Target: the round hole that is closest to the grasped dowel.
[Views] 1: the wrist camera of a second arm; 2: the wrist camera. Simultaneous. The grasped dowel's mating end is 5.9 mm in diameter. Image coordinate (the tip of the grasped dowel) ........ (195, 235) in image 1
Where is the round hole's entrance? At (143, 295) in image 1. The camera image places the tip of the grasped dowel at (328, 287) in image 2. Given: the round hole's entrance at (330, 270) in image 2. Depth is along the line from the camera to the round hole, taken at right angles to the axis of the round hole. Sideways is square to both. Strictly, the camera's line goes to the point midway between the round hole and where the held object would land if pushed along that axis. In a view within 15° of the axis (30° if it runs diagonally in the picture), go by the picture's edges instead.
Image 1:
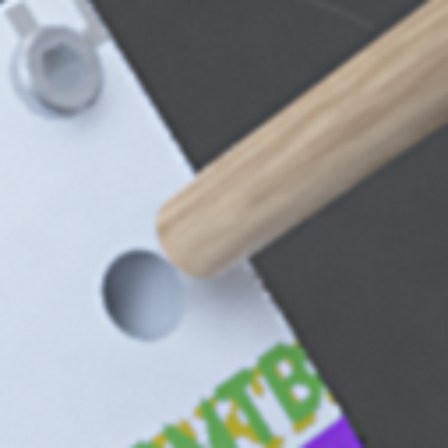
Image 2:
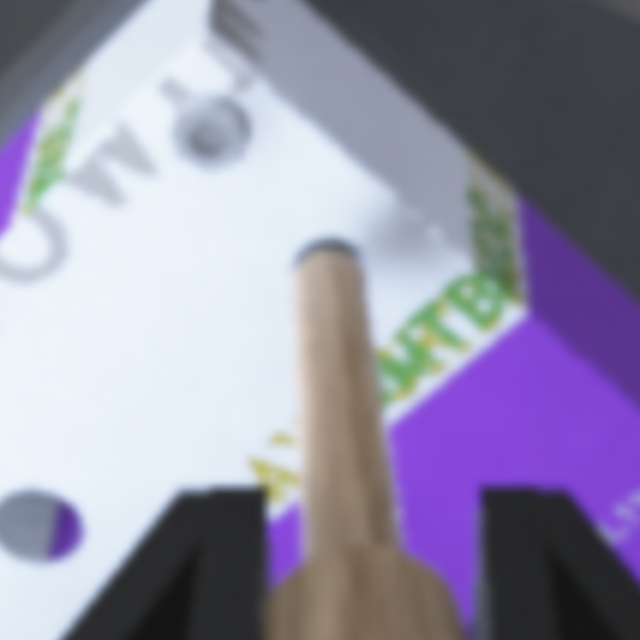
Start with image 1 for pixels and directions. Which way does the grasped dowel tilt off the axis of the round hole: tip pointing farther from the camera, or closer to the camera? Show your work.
If it were straight, the grasped dowel would be seen about 32° from end-on
It's seen about 41° from end-on
Its rear end leans 41 - 32 = 9° farther from the camera, so its tip points closer to the camera
=> closer
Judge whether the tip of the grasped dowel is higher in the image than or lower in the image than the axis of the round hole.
higher
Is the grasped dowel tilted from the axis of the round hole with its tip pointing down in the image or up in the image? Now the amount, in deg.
down, 6°
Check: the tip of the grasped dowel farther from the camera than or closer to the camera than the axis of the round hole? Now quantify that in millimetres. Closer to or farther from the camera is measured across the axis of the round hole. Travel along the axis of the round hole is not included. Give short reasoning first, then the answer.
Image 1: tip at (195, 235), round hole at (143, 295)
Image 2: tip at (328, 287), round hole at (330, 270)
Let g be the gap along the axis, d the offset away from image 1's camera, and s the offset downward in image 1
s ≈ -1.9 mm
In image 1 it looks 4.5 mm out along the axis: 0.5 g + 0.86 d + 0.01 s = 4.5
In image 2 it looks 1.3 mm out along the axis: 0.53 g - 0.56 d + 0.63 s = 1.3
Solving: g = 6.4 mm, d = 1.6 mm
=> farther, 1.6 mm
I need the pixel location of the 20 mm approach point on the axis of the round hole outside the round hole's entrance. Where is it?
(300, 218)
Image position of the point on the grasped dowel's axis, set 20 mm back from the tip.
(384, 100)
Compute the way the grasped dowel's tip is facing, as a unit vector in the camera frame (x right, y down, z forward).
[-0.54, 0.34, 0.77]
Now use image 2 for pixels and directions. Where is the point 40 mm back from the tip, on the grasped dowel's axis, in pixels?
(354, 558)
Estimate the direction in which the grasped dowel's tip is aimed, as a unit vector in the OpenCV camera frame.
[-0.06, -0.46, 0.89]
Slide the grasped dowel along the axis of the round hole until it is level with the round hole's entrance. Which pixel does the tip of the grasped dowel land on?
(329, 243)
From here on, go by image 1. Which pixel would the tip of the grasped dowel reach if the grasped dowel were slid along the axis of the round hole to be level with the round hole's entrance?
(149, 259)
